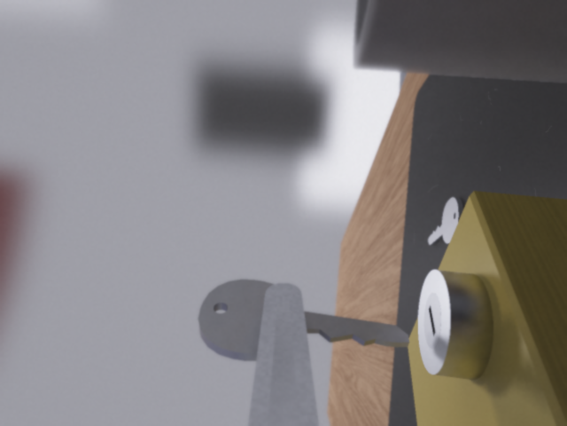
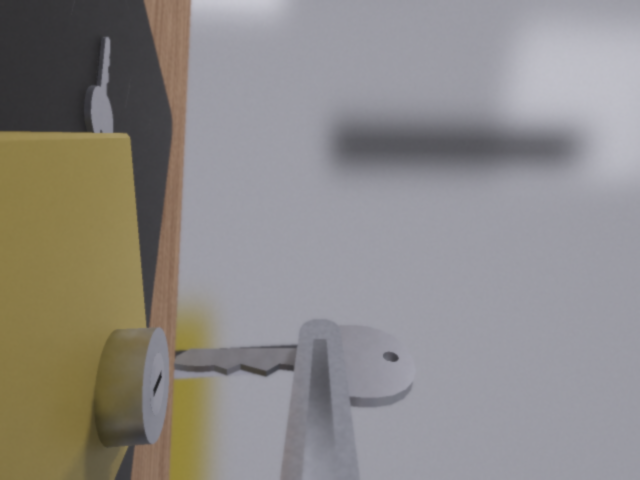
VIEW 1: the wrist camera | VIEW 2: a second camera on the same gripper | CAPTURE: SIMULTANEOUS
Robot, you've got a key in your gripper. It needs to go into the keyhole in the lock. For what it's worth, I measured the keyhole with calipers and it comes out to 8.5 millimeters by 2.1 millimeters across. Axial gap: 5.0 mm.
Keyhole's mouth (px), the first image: (432, 320)
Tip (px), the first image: (407, 340)
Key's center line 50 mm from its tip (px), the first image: (226, 312)
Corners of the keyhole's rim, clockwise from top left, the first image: (430, 304), (435, 332), (433, 336), (428, 309)
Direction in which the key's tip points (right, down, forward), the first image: [0.99, 0.14, -0.06]
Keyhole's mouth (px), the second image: (157, 383)
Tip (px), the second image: (175, 363)
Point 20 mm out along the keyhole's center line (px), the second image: (241, 378)
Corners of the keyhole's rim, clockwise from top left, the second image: (161, 370), (161, 377), (153, 397), (152, 389)
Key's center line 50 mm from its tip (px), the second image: (383, 361)
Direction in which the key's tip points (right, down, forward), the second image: [-0.99, -0.03, -0.15]
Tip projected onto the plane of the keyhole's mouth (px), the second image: (152, 364)
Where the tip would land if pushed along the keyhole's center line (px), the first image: (427, 343)

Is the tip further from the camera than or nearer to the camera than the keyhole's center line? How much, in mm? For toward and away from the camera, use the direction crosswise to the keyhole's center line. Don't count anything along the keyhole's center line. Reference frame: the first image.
Further, 4.0 mm

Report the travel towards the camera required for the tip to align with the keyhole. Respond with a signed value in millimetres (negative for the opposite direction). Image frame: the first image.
+4.0

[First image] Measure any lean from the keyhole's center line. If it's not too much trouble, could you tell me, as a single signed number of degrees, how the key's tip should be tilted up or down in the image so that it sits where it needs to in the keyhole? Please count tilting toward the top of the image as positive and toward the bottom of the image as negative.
+2°

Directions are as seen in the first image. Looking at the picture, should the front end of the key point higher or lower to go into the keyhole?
higher

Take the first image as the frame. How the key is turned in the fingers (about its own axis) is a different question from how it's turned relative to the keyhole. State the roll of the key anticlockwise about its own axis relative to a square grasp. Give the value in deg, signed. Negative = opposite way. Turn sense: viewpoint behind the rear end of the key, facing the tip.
-3

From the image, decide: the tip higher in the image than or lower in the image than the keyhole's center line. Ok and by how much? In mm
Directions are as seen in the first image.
Lower, 6.0 mm

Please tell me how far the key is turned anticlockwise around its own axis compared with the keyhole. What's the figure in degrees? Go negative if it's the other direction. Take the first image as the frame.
+10

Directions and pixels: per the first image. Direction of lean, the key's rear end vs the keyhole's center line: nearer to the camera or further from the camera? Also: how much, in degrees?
Nearer, 2°

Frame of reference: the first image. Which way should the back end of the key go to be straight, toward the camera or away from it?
Away from the camera, by 2°.

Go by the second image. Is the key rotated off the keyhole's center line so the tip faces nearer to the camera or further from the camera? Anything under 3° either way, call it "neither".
neither

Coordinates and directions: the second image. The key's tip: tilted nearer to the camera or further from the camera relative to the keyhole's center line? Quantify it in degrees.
Nearer, 1°

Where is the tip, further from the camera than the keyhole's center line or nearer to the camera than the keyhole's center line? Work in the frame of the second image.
Nearer

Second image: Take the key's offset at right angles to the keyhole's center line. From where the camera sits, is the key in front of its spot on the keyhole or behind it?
in front
